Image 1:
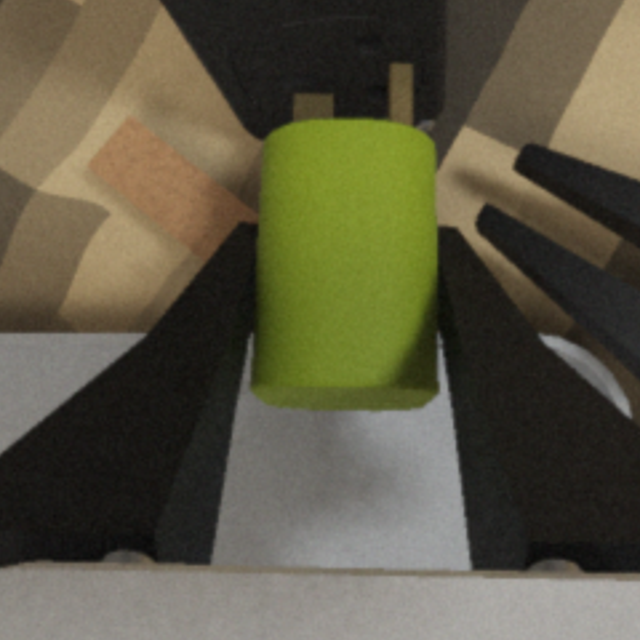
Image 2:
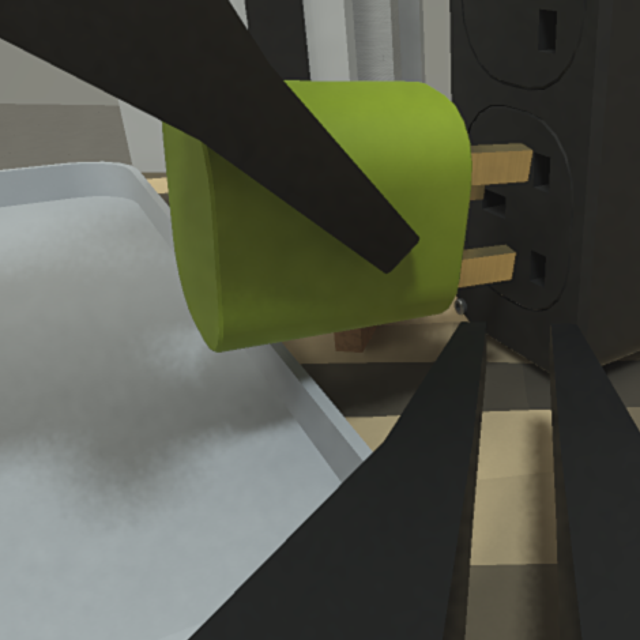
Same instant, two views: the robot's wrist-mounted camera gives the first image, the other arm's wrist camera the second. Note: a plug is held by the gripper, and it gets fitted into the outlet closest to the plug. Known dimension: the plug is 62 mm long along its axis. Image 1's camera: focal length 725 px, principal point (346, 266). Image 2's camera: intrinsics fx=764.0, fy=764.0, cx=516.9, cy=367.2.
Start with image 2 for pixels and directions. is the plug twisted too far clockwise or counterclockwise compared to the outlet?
clockwise
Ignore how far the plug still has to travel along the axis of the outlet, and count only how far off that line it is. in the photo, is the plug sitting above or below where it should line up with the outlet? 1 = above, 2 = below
1
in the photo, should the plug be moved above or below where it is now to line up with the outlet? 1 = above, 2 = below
2
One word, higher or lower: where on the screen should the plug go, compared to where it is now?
lower
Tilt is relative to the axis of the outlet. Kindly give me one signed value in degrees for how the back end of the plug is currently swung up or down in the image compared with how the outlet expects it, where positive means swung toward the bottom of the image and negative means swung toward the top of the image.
-5°
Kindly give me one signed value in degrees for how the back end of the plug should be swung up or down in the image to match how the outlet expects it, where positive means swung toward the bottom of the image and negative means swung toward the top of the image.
+5°
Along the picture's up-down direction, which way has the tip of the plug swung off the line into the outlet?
Downward
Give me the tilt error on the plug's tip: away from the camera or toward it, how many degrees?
Toward the camera, 3°
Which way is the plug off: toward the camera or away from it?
Toward the camera, 6.2 mm.
